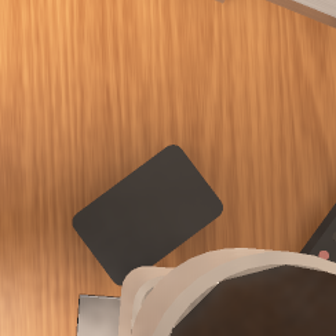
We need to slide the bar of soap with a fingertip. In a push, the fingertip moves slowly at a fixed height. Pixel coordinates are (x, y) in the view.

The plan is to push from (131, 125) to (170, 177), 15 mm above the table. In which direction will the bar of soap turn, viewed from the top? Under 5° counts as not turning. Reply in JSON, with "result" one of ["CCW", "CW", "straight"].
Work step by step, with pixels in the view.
In the view, it goes mostly down.
The center of mass is at (145, 215).
The push's line passes right of the center of mass.
Pushing down, right of the center of mass, turns it clockwise.
Answer: {"result": "CW"}
